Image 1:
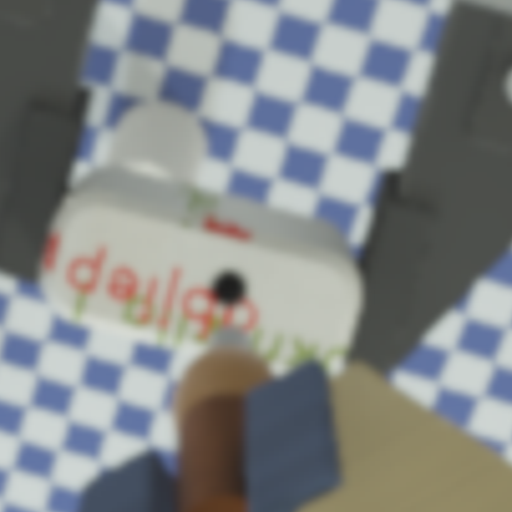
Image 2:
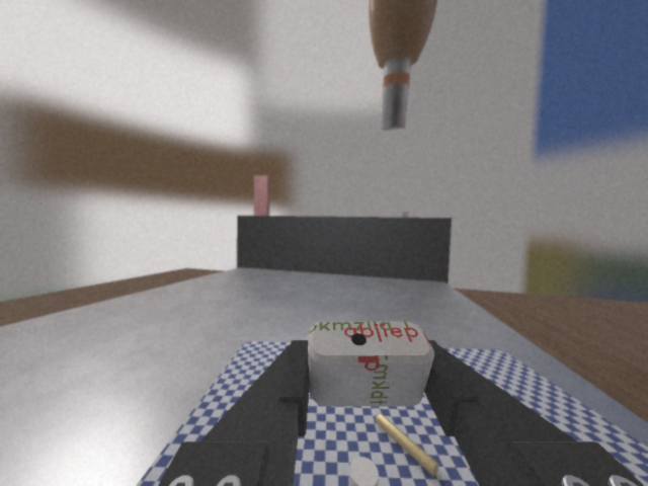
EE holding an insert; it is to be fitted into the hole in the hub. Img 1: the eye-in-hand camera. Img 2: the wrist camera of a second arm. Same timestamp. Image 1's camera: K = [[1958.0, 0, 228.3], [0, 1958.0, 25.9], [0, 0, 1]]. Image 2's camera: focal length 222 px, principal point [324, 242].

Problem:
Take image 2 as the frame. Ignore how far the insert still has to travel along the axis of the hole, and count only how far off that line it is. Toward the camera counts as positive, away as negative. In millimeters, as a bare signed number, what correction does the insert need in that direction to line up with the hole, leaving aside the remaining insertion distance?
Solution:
-7.3

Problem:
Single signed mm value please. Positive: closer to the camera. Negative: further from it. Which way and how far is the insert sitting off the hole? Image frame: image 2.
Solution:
7.3

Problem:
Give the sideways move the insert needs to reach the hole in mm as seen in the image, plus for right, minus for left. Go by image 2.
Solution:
-2.6 mm

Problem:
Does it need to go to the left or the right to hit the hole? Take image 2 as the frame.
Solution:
left

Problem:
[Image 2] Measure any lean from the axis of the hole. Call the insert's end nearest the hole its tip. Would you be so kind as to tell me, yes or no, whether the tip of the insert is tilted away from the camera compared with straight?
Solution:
No

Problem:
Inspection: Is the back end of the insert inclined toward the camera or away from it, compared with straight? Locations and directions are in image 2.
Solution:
The back end is inclined 3° away from the camera.

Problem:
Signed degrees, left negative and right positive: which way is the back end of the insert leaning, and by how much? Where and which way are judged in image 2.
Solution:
-2°

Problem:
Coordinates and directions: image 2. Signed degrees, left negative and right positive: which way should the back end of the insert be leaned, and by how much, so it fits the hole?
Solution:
+2°

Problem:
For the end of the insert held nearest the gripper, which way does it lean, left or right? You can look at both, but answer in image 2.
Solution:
left
